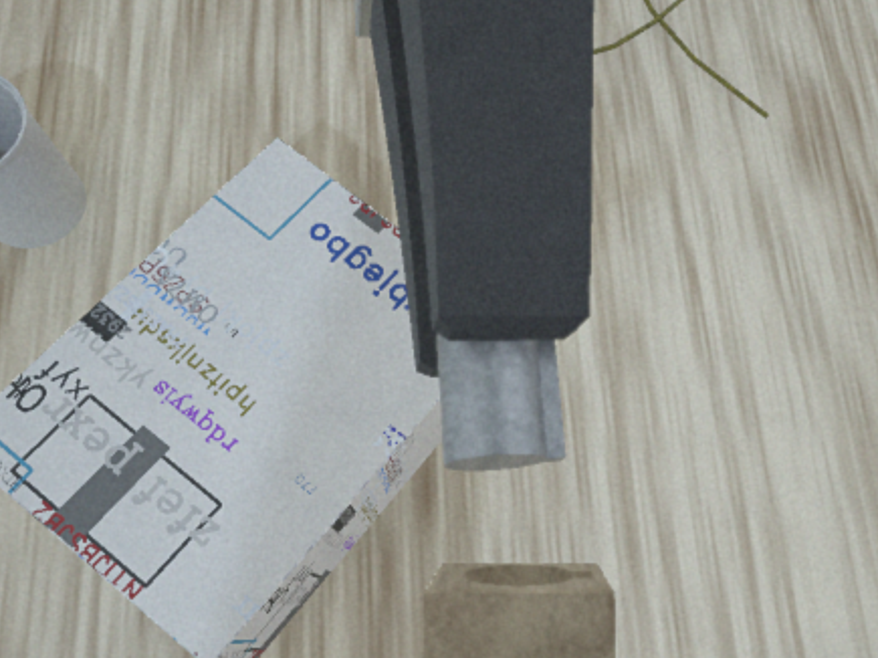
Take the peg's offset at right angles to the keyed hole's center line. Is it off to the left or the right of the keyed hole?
left
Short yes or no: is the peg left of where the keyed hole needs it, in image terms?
Yes
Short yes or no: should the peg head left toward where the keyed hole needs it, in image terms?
No
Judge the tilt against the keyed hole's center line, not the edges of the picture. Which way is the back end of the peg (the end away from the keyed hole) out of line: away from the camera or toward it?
Away from the camera
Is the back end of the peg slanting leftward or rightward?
It slants leftward.
